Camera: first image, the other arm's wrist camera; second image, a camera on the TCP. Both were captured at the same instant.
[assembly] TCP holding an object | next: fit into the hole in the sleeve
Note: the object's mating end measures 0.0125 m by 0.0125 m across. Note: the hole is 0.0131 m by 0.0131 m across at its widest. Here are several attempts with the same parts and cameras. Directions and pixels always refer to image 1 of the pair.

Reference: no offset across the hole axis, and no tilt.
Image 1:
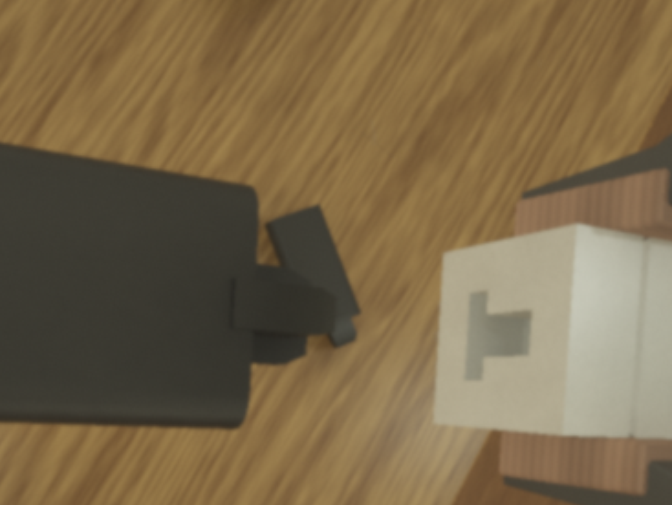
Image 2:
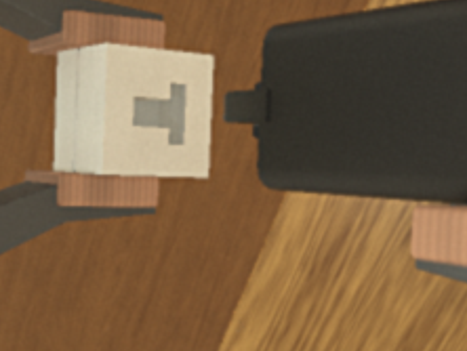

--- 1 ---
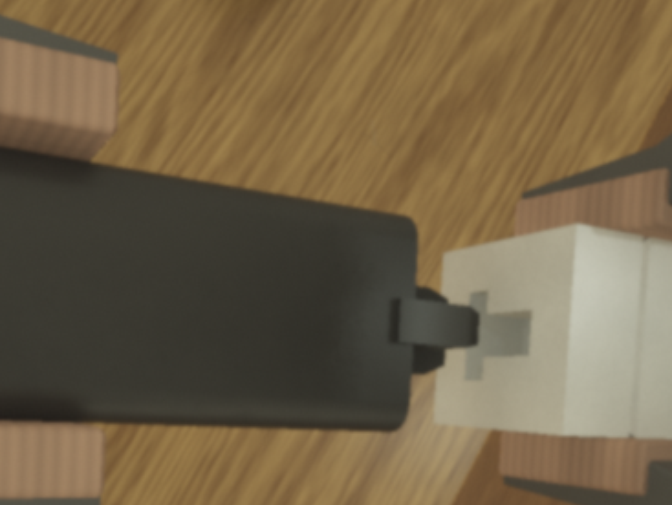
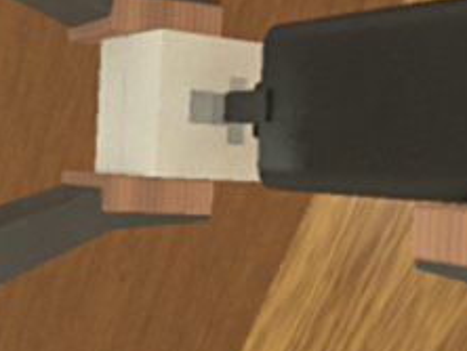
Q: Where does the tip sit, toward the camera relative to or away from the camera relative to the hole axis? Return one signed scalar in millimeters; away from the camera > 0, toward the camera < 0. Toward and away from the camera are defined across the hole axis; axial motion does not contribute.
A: 2.0
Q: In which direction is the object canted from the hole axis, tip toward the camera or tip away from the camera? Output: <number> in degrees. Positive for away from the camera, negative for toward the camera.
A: 0
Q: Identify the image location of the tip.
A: [456, 331]

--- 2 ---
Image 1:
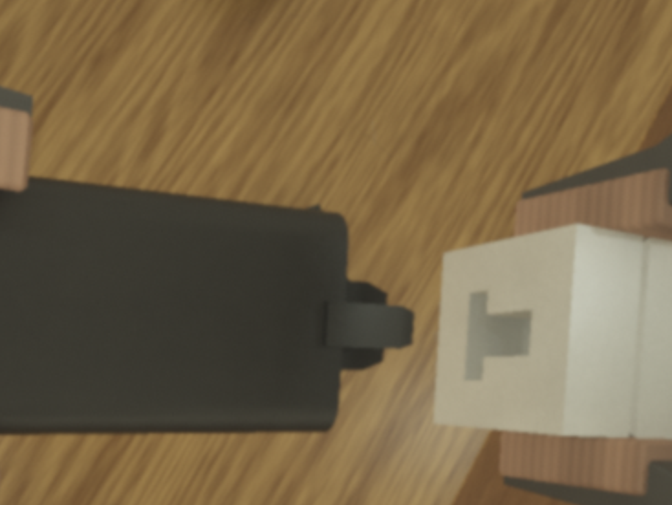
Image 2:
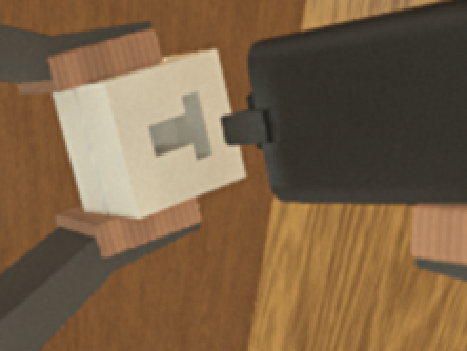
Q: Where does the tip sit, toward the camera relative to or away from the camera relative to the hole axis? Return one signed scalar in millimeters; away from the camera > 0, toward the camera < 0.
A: 4.6
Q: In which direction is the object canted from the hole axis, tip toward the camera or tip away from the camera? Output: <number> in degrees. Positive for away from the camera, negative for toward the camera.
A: -1
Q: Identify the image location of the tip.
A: [394, 327]

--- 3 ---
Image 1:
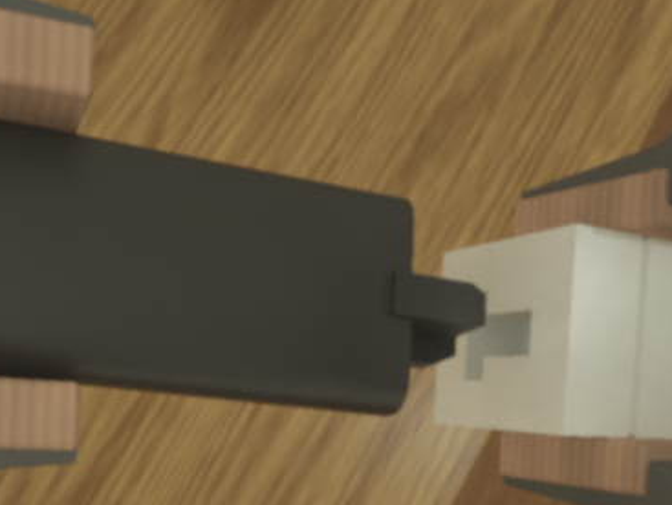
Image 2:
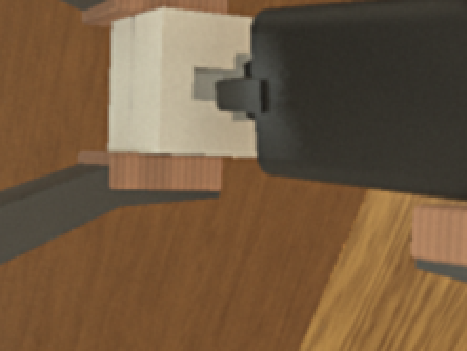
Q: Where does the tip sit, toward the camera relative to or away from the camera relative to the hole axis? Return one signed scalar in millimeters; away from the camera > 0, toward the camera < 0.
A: -1.2
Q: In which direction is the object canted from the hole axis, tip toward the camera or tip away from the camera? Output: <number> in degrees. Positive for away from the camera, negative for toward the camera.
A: -8
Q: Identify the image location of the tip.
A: [465, 318]

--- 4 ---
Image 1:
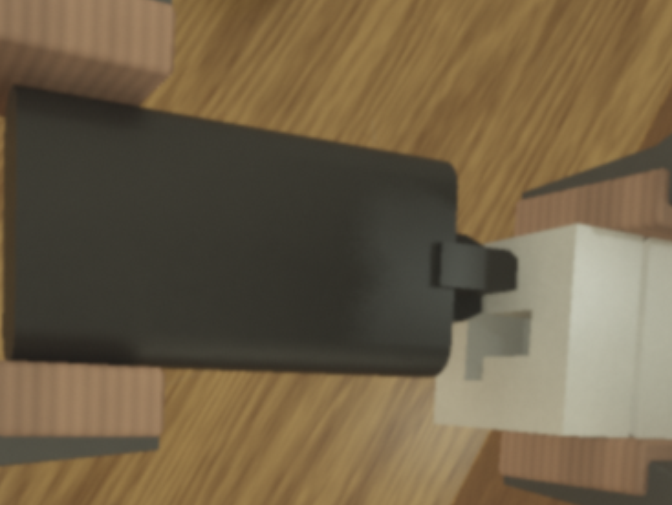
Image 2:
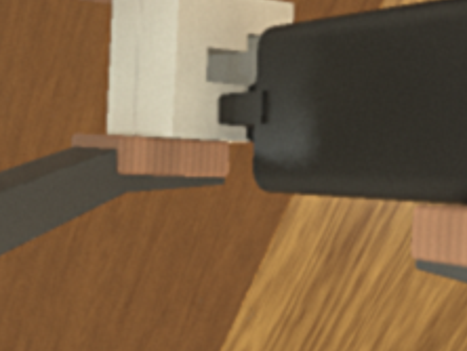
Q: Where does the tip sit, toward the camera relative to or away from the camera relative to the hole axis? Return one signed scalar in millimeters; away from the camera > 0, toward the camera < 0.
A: 2.0
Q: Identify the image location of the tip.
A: [493, 277]
